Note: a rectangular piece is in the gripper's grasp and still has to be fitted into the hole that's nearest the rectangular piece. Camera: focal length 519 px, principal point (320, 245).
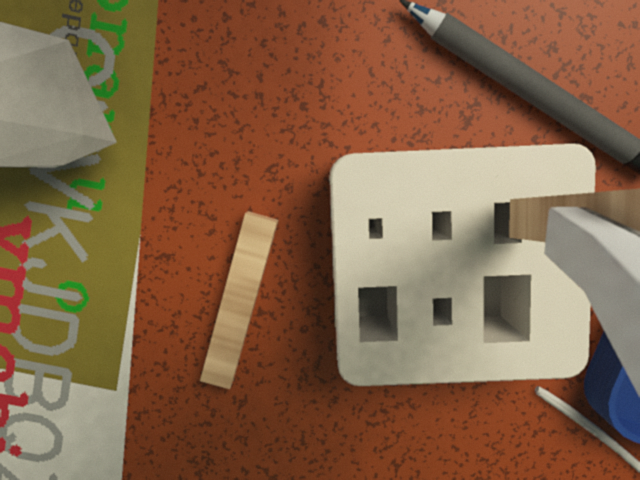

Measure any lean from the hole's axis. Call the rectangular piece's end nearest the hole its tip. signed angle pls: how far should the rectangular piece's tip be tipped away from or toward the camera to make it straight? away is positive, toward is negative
-2°
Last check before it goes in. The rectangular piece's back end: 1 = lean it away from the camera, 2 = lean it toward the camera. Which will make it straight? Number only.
1
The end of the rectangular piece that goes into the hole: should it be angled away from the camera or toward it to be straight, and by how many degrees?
Toward the camera, 2°
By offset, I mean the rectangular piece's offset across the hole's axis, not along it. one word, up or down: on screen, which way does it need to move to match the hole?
down
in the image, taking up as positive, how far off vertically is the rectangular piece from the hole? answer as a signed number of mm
+2.9 mm
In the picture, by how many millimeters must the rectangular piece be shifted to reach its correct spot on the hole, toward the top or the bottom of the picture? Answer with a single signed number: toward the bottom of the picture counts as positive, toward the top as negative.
+2.9 mm
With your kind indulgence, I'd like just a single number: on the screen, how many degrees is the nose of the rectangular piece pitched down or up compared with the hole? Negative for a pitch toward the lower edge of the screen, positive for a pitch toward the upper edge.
-5°
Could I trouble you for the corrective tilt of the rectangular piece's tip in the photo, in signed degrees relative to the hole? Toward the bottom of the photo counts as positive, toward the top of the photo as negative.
-5°
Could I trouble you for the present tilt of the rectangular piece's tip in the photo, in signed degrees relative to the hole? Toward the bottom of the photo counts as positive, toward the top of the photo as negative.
+5°
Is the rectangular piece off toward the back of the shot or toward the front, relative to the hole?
Toward the back
